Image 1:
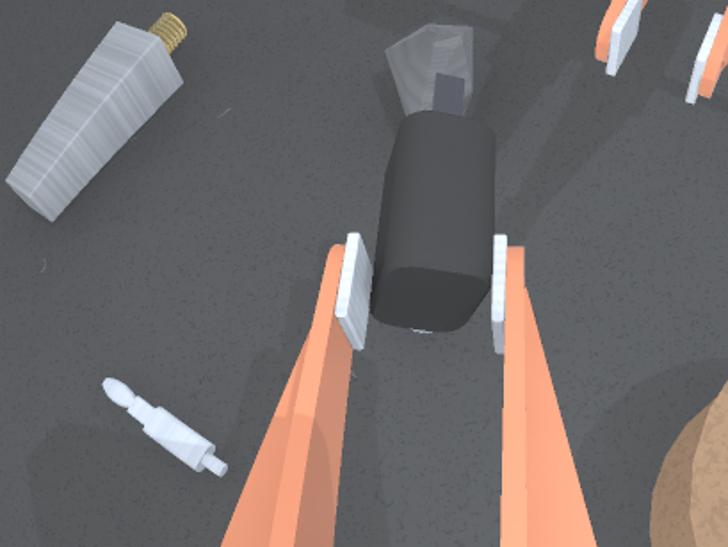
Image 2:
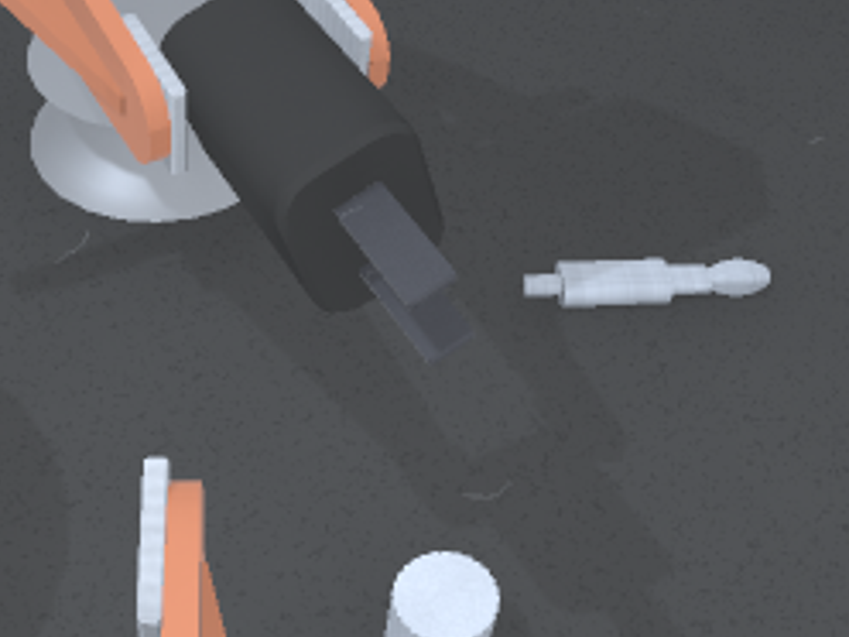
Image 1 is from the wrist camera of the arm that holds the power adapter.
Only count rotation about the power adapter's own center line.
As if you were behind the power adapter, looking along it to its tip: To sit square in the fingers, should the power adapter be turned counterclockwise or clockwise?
counterclockwise
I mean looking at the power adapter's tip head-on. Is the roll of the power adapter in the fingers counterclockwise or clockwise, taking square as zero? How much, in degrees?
counterclockwise, 19°
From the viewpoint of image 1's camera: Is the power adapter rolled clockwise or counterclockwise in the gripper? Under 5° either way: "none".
clockwise
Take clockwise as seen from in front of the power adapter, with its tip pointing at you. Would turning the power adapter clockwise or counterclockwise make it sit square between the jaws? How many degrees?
clockwise, 19°
